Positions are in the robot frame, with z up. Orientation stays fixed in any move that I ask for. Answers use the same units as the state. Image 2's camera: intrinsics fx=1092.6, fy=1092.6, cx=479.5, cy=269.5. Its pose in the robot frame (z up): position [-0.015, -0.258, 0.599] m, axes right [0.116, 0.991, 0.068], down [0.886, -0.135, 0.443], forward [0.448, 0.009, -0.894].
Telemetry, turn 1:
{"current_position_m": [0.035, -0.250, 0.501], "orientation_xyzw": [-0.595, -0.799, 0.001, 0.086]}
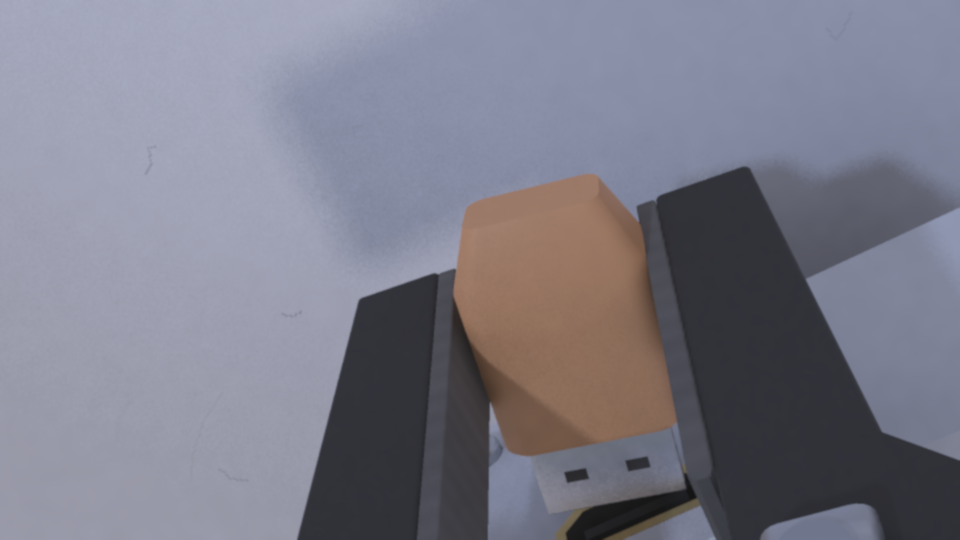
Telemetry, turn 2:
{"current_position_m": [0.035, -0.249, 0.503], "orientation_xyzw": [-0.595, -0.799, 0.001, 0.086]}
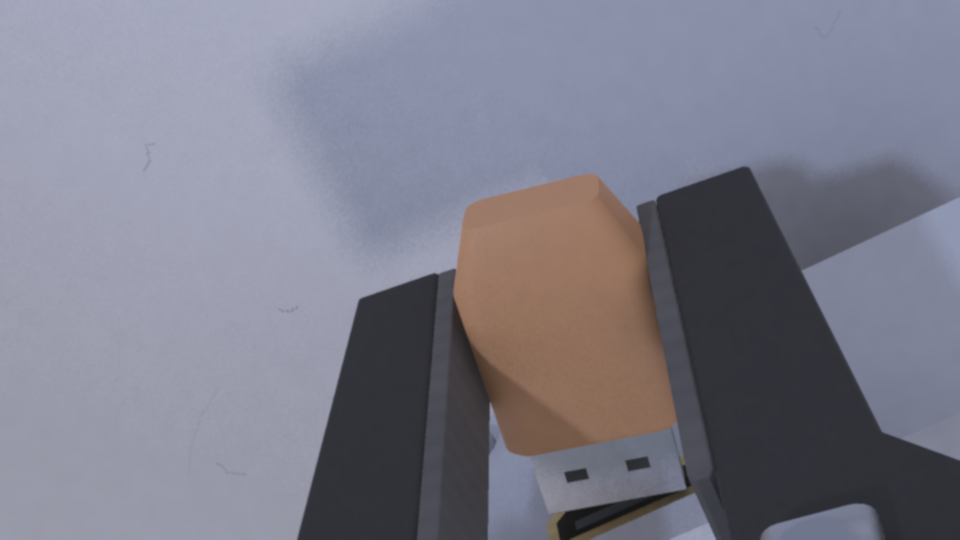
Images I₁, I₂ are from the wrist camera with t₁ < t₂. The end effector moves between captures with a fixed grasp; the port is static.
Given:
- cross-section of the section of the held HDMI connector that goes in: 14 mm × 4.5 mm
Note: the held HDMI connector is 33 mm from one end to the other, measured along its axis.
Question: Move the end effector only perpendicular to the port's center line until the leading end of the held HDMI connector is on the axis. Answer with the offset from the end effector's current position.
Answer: [0.000, 0.000, 0.000]
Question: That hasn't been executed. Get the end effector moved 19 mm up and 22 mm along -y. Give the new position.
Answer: [0.035, -0.271, 0.522]
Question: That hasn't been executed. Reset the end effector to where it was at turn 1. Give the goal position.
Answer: [0.035, -0.250, 0.501]
